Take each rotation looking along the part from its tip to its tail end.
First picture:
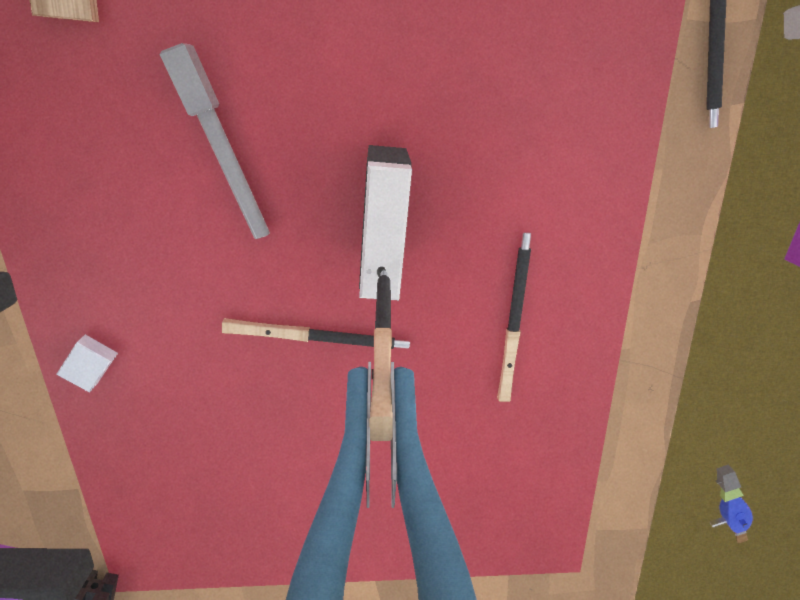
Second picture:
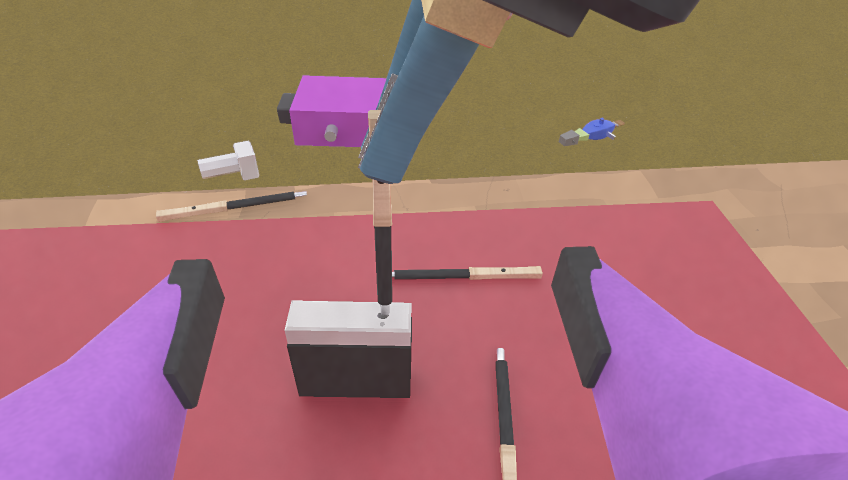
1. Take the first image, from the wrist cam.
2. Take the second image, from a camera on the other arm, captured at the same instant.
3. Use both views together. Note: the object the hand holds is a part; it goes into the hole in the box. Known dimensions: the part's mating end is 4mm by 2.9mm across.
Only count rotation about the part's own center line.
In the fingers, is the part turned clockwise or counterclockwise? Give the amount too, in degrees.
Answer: 0°
